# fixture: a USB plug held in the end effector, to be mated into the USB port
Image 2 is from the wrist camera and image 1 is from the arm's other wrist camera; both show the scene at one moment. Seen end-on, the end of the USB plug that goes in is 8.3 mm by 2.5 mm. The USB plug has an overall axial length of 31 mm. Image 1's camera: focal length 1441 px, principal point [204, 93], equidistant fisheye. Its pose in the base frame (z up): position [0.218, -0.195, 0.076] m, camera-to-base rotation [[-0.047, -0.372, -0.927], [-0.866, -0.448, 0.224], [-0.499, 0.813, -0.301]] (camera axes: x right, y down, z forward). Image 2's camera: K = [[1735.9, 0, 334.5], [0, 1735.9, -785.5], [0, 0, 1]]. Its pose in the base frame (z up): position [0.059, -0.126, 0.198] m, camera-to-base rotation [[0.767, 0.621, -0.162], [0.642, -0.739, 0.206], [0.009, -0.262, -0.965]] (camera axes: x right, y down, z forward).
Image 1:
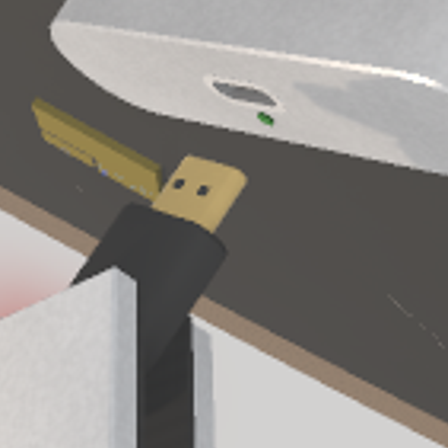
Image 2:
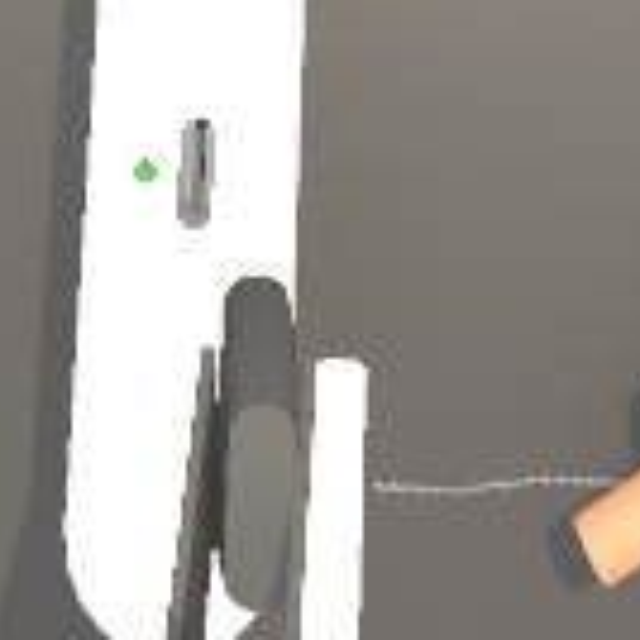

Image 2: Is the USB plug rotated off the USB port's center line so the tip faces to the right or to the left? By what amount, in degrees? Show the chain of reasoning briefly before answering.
Tip at [252, 339]
30 mm back along its center line: [259, 501]
If it were straight, that would be at [234, 510]
The difference has a component of 23.6 px to the right
At about 15.78 px/mm, that's 23.6 / 15.78 = 1.5 mm
Its rear end leans asin(1.5 / 30) = 3° that way, so its tip points to the left
Answer: Left, 3 degrees
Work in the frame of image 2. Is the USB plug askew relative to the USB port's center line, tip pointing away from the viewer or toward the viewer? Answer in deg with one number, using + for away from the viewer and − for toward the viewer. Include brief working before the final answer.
If it were straight, the USB plug would be seen about 18° from end-on
It's seen about 17° from end-on
Its rear end leans 18 - 17 = 1° toward the viewer, so its tip points away from the viewer
Answer: 1
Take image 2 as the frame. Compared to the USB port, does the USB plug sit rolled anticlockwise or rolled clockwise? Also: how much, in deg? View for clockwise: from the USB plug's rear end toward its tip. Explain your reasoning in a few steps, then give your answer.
Across its tip, its midline runs from [236, 338] to [267, 339]
Matched to the USB port, that would run from [236, 338] to [267, 339]
So it's rolled about 0°
Answer: 0 degrees
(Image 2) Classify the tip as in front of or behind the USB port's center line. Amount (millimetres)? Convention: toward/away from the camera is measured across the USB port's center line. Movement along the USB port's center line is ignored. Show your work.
Image 2: tip at [252, 339], USB port at [196, 172]
Image 1: tip at [216, 167], USB port at [244, 93]
Let g be the gap along the axis, d the offset away from image 2's camera, and s the offset to the right in image 2
s ≈ 7.0 mm
In image 2 it looks 10.1 mm out along the axis: 0.24 g + 0.97 d - 0.08 s = 10.1
In image 1 it looks 7.3 mm out along the axis: 0.95 g - 0.21 d - 0.23 s = 7.3
Solving: g = 11.2 mm, d = 8.2 mm
Answer: Behind, 8.2 mm
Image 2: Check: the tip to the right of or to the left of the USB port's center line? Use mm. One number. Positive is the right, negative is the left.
7.0
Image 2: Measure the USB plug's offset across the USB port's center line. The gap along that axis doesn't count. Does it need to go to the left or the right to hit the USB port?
left
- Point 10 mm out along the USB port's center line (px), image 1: [196, 172]
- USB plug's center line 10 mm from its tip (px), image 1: [159, 251]
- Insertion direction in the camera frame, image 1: [0.50, -0.81, 0.30]
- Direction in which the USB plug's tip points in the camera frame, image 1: [0.54, -0.78, 0.32]
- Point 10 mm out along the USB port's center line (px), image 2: [187, 205]
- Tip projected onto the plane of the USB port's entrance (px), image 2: [257, 291]
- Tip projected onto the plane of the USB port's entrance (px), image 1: [273, 71]
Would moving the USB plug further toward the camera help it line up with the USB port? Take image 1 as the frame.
No
